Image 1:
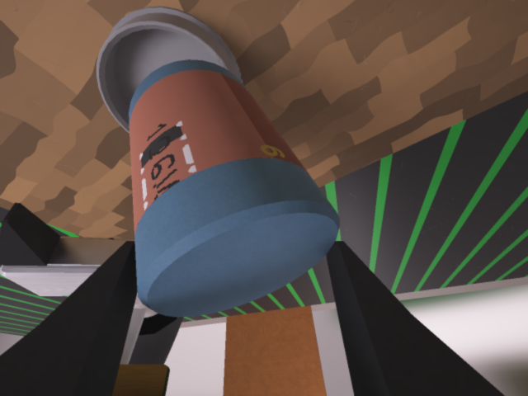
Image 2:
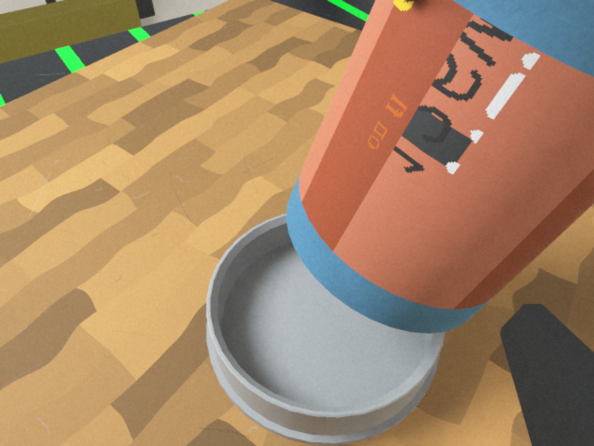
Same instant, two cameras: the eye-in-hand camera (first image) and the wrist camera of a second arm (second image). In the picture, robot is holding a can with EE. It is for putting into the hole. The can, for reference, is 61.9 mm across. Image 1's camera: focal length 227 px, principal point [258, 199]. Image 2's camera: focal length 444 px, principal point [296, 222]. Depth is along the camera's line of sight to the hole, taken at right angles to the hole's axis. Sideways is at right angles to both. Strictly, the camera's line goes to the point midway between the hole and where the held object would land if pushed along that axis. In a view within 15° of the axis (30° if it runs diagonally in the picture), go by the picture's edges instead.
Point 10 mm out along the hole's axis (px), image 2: [328, 276]
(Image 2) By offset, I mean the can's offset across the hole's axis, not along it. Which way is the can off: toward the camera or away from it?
Away from the camera, 7.8 mm.
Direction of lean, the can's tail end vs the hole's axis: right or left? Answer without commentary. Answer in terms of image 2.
Right
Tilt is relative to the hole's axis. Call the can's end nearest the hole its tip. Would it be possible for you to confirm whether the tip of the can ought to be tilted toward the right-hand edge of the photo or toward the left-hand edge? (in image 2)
It ought to be tilted toward the right-hand edge.
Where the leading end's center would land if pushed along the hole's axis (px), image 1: [201, 104]
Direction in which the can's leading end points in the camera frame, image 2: [-0.33, 0.68, 0.65]
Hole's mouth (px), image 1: [172, 103]
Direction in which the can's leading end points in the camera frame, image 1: [-0.36, -0.73, 0.58]
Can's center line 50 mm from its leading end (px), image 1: [222, 192]
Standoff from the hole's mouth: 20.8 mm
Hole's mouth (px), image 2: [325, 294]
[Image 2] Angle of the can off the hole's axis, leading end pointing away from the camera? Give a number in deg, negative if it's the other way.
-9
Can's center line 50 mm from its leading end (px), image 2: [486, 96]
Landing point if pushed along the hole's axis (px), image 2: [373, 283]
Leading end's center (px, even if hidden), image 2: [383, 243]
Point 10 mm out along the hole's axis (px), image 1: [169, 112]
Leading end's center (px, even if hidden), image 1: [196, 124]
